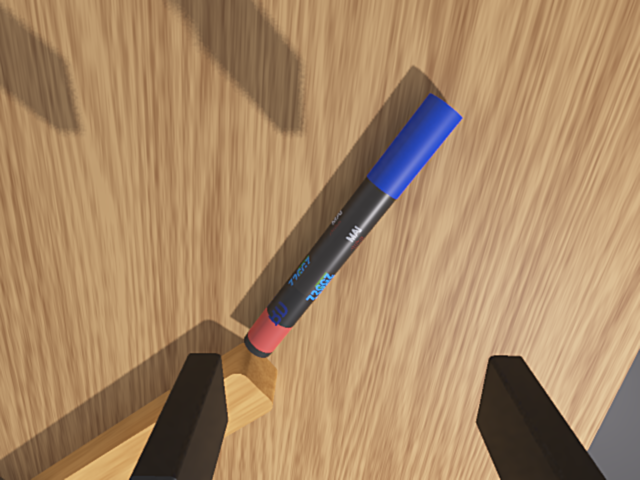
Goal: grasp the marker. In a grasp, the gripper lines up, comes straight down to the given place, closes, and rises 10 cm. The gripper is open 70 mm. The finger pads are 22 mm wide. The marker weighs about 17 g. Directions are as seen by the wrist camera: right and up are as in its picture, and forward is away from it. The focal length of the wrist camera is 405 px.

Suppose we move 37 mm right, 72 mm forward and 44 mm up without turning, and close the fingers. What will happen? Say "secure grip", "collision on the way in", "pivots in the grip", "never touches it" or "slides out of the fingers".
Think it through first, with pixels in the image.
Open fingertips: (343, 232) and (499, 233)
Their height above the table: 5 mm
Way in: a finger hits the marker at (325, 266).
Answer: collision on the way in

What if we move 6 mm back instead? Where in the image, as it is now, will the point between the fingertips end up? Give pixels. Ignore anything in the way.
(354, 397)

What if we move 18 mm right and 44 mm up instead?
(420, 230)
